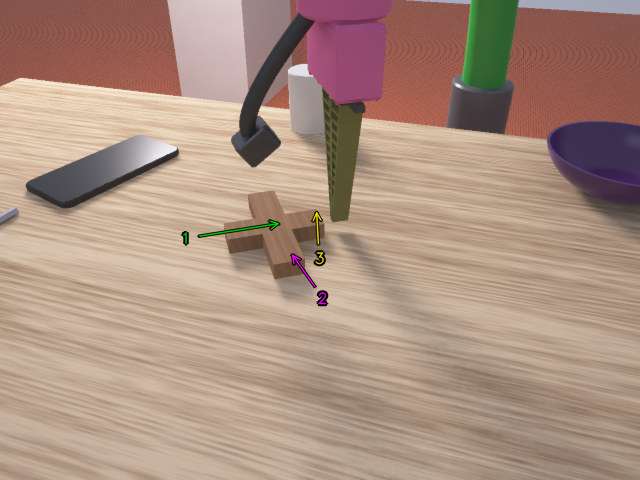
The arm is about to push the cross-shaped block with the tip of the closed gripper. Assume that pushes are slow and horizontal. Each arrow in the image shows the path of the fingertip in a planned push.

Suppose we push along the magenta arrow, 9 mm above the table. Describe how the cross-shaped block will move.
It slides along with almost no turn.
